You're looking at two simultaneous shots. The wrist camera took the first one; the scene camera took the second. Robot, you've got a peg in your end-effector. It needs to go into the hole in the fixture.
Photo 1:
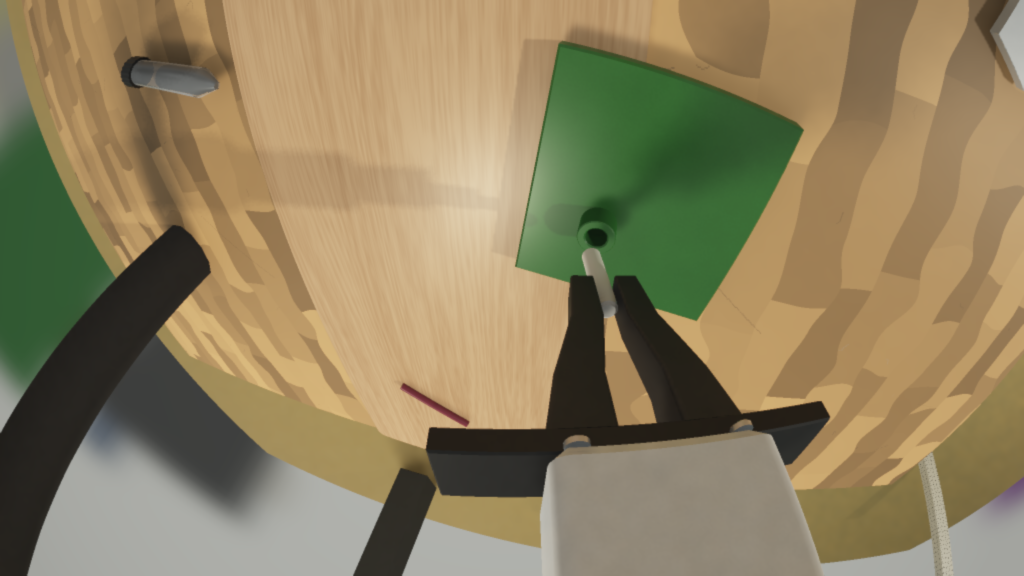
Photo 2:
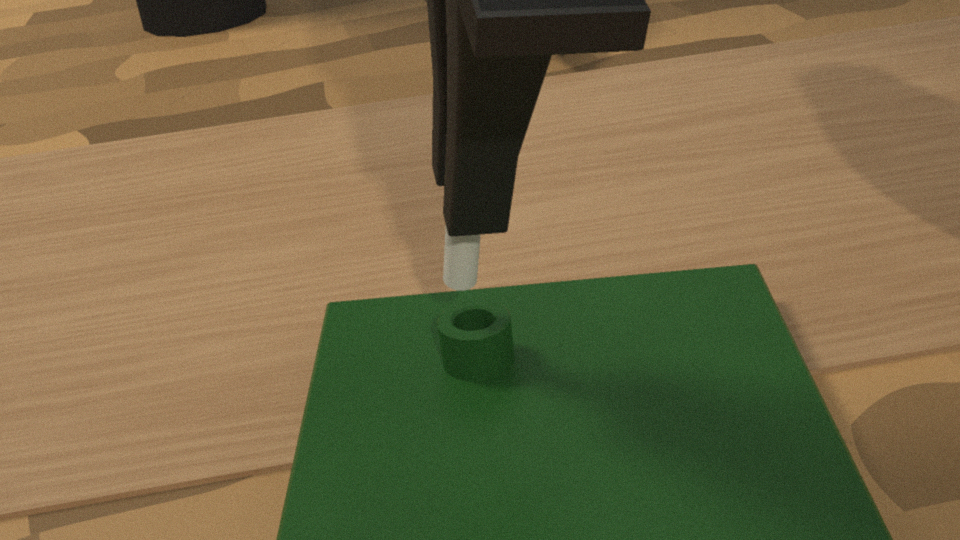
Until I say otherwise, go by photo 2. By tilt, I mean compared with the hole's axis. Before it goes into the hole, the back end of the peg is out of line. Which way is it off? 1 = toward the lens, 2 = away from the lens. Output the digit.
1
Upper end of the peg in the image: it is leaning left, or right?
right
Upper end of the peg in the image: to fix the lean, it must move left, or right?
left
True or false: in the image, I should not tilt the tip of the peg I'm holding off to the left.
True
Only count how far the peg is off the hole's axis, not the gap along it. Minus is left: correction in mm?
1.9 mm
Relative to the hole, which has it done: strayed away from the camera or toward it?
away
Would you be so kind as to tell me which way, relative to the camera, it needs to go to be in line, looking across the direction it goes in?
Toward the camera
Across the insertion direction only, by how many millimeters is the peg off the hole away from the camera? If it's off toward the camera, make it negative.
+0.8 mm
